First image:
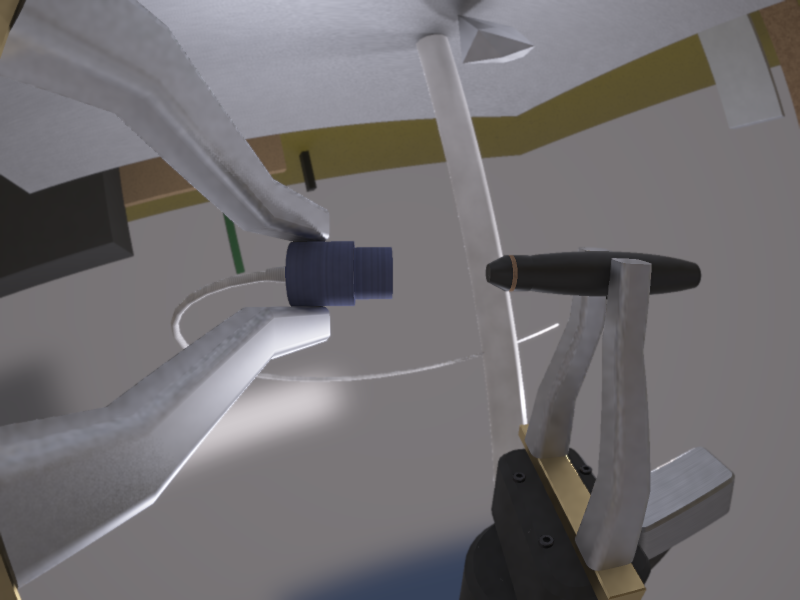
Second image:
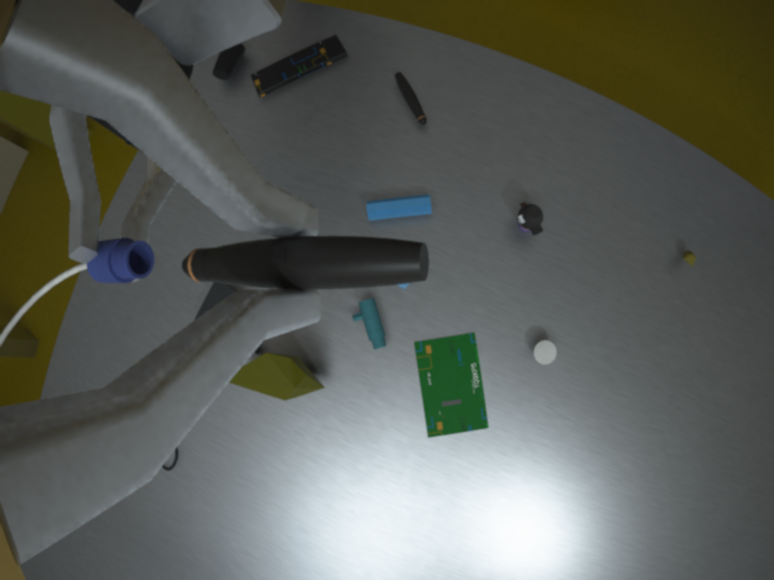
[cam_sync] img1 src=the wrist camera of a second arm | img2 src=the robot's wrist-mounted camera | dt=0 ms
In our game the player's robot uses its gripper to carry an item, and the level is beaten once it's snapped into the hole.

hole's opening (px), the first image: (391, 272)
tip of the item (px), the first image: (488, 273)
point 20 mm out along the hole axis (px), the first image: (473, 272)
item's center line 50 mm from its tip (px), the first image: (649, 274)
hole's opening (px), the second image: (140, 259)
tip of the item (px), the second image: (187, 265)
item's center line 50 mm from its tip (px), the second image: (344, 262)
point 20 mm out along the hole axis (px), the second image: (179, 257)
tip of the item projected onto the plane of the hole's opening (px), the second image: (138, 267)
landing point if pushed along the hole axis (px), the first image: (391, 273)
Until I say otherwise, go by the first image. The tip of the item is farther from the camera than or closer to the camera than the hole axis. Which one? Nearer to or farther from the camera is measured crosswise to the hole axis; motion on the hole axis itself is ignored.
farther
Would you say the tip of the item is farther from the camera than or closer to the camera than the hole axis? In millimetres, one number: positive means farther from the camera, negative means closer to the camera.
3
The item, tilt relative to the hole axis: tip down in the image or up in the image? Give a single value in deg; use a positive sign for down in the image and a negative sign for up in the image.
0.0
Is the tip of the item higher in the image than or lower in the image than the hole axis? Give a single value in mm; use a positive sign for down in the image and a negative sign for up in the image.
0
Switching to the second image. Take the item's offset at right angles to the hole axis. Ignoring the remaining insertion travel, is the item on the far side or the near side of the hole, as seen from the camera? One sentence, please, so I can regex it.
It is on the near side.
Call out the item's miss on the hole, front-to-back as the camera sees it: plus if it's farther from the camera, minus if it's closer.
-1 mm
